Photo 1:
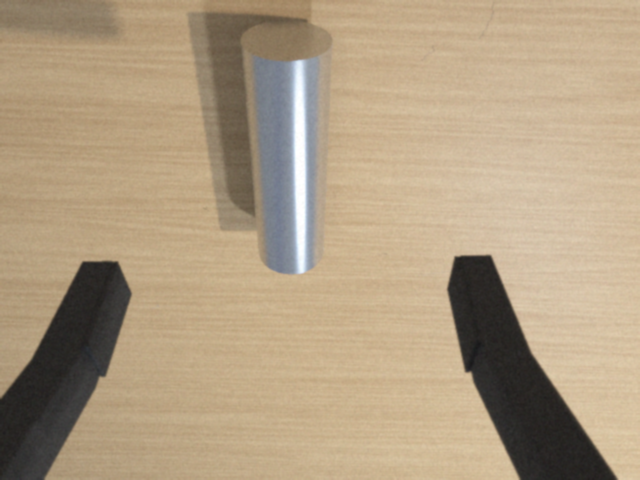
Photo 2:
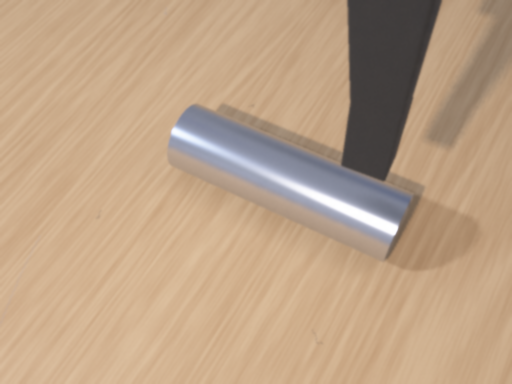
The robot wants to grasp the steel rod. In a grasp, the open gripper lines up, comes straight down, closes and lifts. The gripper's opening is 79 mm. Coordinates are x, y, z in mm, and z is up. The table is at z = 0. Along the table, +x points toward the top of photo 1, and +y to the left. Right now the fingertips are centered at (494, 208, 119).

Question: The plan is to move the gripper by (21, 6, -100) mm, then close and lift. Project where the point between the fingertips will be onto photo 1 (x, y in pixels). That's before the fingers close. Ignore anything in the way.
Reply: (280, 16)

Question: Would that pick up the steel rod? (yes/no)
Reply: no

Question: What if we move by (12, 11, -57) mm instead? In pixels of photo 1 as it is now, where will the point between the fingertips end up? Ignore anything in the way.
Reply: (256, 105)

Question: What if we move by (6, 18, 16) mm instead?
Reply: (198, 315)

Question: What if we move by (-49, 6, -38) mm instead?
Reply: (282, 284)

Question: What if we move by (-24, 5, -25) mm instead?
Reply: (277, 264)

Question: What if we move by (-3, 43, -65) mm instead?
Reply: (168, 132)

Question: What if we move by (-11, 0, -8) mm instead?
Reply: (288, 279)

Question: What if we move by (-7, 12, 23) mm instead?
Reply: (230, 372)
